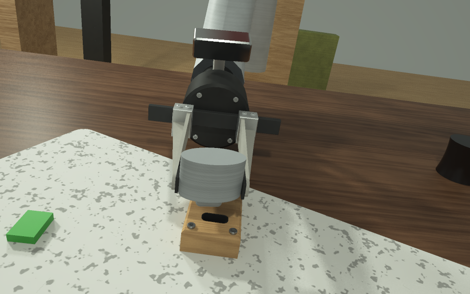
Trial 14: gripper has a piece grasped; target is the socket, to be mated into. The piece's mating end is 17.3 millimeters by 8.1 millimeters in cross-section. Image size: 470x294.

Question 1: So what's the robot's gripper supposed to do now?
Roll the piece 11.5° clockwise, as seen from its rear end. Shift the piece 0.6 cm right and 0.2 cm farther from the camera. Then slide it straight in.
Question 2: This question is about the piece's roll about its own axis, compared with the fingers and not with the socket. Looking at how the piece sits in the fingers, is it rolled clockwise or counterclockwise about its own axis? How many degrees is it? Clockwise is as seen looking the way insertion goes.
Counterclockwise, 7.6°
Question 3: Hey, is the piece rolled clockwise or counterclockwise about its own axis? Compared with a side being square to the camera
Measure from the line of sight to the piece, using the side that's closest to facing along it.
Counterclockwise
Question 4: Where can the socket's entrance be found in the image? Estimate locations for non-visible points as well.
[215, 217]
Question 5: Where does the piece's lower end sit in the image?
[208, 203]
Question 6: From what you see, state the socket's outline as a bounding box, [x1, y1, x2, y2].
[202, 213, 227, 223]
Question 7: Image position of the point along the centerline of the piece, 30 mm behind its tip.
[213, 164]
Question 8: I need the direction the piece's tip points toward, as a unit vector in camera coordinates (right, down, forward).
[-0.13, 0.89, 0.43]
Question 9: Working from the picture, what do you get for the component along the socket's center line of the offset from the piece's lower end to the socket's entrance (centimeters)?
1.3 cm
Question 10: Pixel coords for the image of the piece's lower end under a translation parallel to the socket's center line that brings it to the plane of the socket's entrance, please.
[206, 219]
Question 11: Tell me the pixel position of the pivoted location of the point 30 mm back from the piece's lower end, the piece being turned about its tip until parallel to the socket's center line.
[213, 164]
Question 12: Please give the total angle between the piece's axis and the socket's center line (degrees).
0.0°
